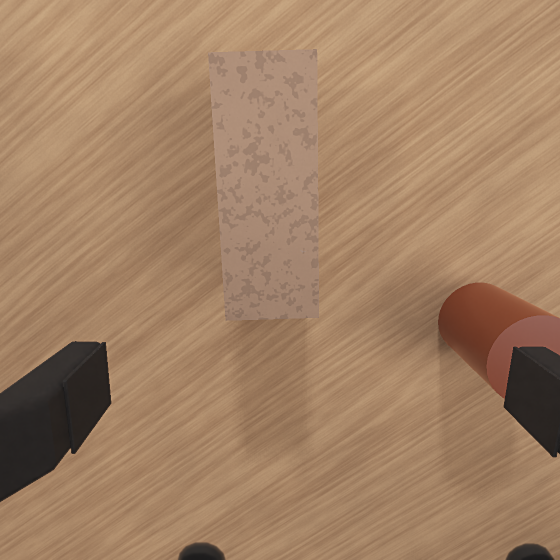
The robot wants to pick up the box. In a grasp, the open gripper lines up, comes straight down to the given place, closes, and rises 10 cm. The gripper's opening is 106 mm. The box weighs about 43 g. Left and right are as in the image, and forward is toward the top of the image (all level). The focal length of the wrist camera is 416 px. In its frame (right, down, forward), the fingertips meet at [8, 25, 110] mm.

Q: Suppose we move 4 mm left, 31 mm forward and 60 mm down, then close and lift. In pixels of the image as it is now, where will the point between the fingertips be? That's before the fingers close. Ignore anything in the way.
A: [287, 228]

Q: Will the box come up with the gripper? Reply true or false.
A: true
